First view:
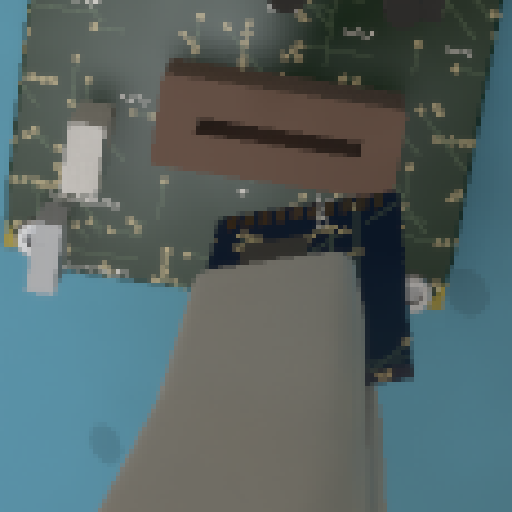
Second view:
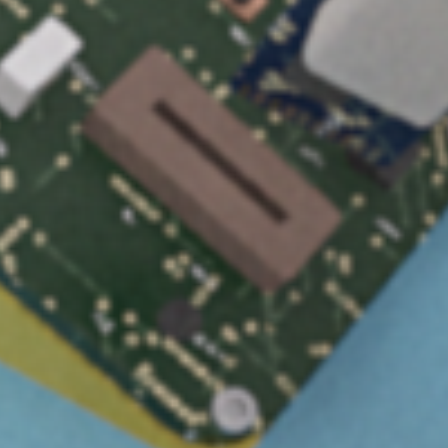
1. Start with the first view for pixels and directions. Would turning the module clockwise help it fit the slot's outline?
Yes.
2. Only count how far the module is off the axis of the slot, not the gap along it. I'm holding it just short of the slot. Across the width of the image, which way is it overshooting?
To the right.
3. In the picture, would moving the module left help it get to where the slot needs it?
Yes
